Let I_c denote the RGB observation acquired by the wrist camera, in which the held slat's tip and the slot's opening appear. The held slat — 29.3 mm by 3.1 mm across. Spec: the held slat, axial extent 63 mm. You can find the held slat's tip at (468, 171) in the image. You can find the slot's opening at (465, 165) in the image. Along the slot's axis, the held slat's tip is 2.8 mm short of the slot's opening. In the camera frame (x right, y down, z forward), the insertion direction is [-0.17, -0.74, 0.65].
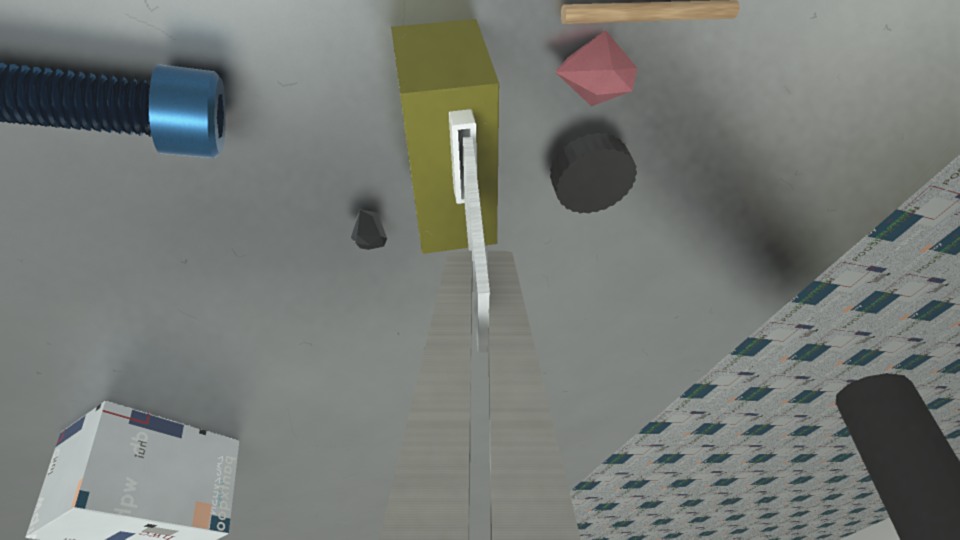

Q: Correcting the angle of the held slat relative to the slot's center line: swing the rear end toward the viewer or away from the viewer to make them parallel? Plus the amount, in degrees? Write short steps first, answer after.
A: Tip at (468, 171)
50 mm back along its center line: (479, 287)
If it were straight, that would be at (495, 281)
The difference has a component of 2.6 px away from the viewer
At about 2.17 px/mm, that's 2.6 / 2.17 = 1.2 mm
Its rear end leans asin(1.2 / 50) = 1° that way, so its tip points toward the viewer
Answer: Toward, 1 degree
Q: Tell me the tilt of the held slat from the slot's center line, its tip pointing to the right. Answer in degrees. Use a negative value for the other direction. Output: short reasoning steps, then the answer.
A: Tip at (468, 171)
50 mm back along its center line: (479, 287)
If it were straight, that would be at (495, 281)
The difference has a component of 16.3 px to the left
At about 3.48 px/mm, that's 16.3 / 3.48 = 4.7 mm
Its rear end leans asin(4.7 / 50) = 5° that way, so its tip points to the right
Answer: 5
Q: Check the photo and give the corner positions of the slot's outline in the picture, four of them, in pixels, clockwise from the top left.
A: (457, 129), (470, 128), (472, 198), (461, 199)
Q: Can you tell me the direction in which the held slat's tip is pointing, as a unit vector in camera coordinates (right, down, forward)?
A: [-0.08, -0.78, 0.62]
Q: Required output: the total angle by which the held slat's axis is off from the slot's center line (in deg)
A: 6 degrees
